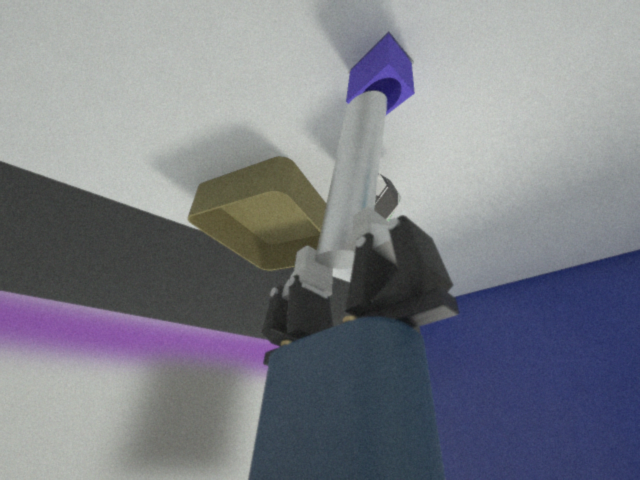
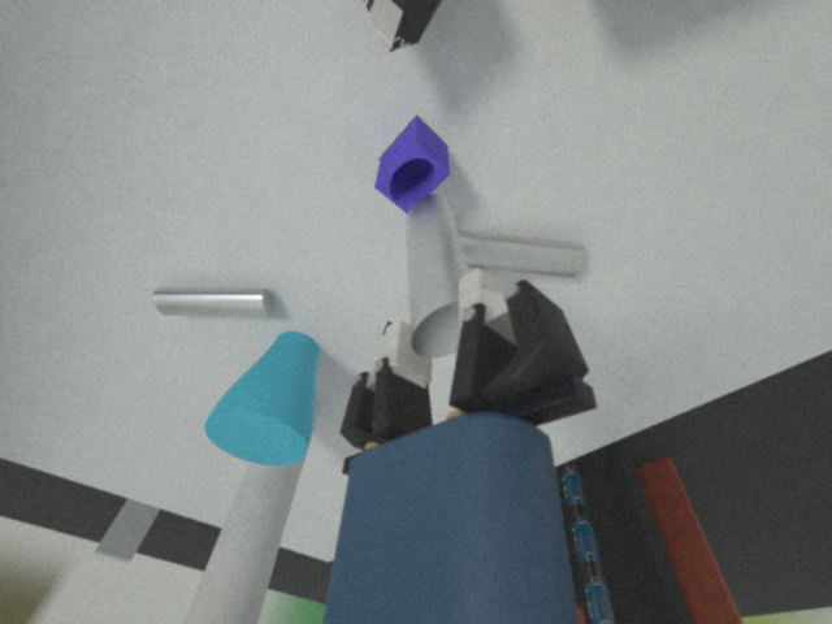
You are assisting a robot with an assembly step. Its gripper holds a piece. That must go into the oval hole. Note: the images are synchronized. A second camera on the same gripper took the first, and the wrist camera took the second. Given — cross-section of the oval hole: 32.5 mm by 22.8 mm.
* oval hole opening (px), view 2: (411, 181)
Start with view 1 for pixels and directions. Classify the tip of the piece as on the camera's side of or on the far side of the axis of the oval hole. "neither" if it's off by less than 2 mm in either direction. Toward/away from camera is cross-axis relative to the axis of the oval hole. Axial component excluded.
camera's side
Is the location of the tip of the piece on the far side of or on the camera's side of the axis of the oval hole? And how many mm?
camera's side, 9 mm
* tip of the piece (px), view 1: (365, 108)
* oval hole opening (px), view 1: (379, 98)
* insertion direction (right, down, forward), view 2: [0.01, -0.69, 0.72]
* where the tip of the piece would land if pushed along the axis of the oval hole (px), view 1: (367, 85)
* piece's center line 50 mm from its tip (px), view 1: (354, 172)
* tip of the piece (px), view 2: (427, 215)
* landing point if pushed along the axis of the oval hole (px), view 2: (427, 193)
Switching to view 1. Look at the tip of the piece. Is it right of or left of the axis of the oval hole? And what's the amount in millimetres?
left, 9 mm
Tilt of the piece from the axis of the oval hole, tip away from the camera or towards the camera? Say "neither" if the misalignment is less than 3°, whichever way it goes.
towards
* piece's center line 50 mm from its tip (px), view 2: (434, 259)
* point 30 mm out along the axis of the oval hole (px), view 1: (378, 124)
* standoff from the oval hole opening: 26 mm
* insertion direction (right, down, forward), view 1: [0.12, -0.82, 0.55]
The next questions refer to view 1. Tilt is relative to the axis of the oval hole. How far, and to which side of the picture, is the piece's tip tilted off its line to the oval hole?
4° to the right
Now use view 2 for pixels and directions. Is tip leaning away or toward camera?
away
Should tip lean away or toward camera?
toward
